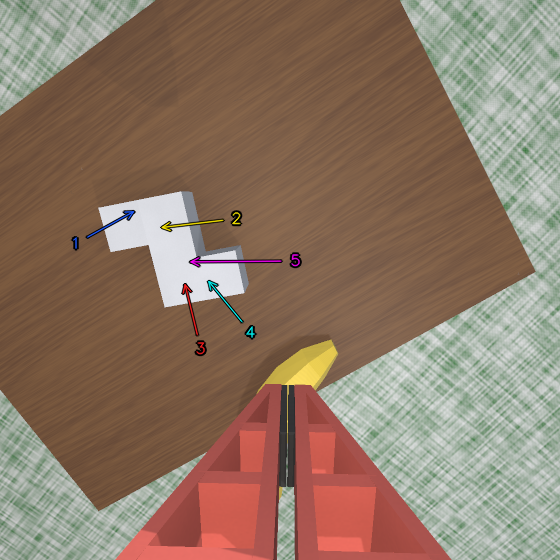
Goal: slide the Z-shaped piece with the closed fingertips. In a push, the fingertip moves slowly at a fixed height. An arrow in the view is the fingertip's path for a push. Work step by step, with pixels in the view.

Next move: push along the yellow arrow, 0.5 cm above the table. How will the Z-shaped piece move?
Center of mass: (178, 248)
Path: (223, 220) to (162, 227)
Looking along the push, its line passes 1.5 cm right of the center of mass.
Pushing on the right turns it counterclockwise.
Answer: It slides, and turns counterclockwise by about 25° (seen from above).
